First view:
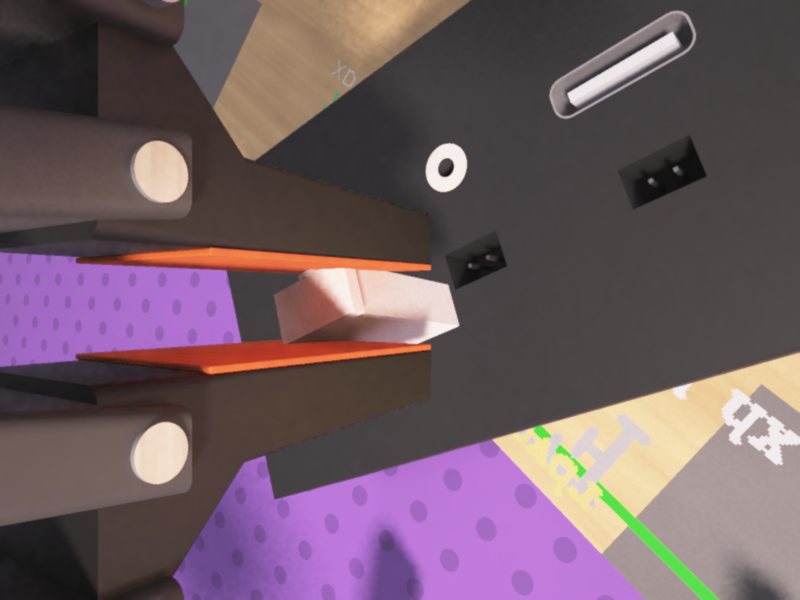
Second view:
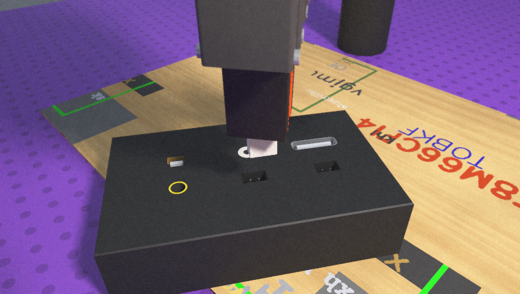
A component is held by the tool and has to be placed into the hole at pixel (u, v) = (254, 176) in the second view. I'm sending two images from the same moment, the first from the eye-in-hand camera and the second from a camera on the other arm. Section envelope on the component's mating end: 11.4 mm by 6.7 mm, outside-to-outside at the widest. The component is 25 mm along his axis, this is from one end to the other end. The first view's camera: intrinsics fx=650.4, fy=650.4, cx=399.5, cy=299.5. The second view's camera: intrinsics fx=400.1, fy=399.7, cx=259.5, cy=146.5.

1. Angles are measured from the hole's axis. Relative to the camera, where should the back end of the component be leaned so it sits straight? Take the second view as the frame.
Toward the camera
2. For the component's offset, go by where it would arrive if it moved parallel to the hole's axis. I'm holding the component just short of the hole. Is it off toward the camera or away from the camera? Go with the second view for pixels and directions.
It's off toward the camera.
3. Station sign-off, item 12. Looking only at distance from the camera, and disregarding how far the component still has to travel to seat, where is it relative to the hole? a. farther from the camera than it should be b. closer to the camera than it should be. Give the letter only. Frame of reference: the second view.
b
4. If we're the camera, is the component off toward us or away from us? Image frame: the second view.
toward us
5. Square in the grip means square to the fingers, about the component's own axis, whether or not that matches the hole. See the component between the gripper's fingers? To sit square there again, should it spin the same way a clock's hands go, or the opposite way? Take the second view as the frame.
It should spin the same way as a clock's hands, by 22°.
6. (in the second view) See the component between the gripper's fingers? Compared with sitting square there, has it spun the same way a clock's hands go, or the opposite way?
It has spun the opposite way to a clock's hands, by 22°.
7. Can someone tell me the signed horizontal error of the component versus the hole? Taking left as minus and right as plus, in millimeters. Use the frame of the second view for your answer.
+3.4 mm
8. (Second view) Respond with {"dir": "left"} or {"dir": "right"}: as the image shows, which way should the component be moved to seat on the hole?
{"dir": "left"}
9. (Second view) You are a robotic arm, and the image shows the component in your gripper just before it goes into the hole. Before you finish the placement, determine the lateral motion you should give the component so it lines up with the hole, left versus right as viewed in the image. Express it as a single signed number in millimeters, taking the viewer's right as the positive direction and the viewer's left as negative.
-3.4 mm
